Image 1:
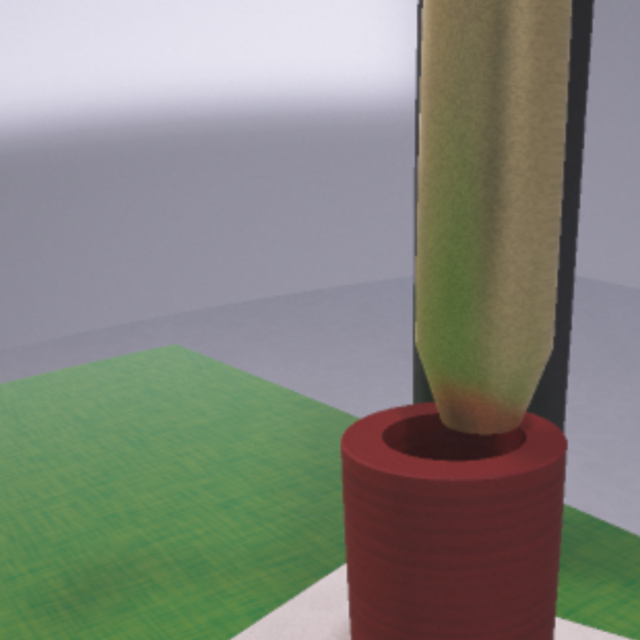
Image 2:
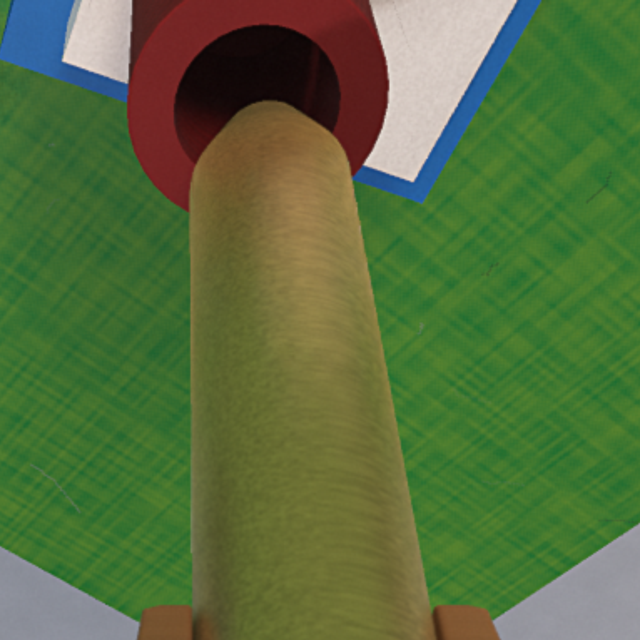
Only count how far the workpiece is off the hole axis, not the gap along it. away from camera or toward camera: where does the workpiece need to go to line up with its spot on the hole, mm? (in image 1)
toward camera, 0.8 mm
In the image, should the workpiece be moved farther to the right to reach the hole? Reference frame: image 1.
No
